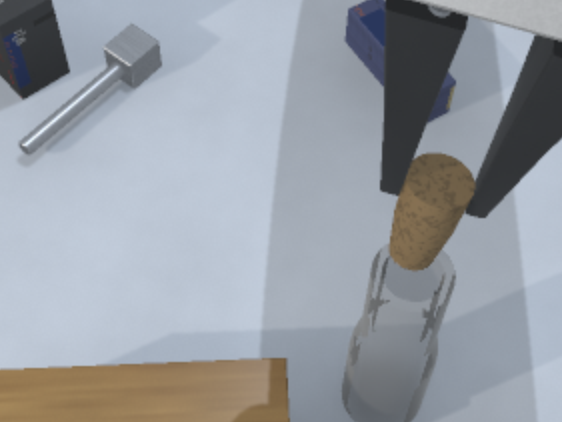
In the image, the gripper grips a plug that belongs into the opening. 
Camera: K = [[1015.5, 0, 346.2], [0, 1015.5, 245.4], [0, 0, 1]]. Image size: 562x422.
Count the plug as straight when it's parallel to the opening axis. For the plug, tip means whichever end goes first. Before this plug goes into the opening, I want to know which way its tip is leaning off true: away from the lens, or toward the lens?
Toward the lens
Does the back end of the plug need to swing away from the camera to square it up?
No
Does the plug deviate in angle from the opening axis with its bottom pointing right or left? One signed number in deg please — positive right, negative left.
-5
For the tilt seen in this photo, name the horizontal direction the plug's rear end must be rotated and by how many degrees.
Left, 5°
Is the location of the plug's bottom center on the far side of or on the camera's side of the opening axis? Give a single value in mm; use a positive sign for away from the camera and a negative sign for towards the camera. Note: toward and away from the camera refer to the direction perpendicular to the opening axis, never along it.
3.9
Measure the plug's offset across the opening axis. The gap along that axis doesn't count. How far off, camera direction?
3.9 mm too far from the camera.
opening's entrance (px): [413, 273]
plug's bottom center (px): [411, 251]
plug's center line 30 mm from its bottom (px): [435, 193]
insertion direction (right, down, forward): [-0.07, 0.50, 0.86]
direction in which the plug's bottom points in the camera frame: [-0.18, 0.56, 0.81]
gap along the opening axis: 6.9 mm
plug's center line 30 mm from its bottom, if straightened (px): [424, 199]
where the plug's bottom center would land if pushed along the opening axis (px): [409, 261]
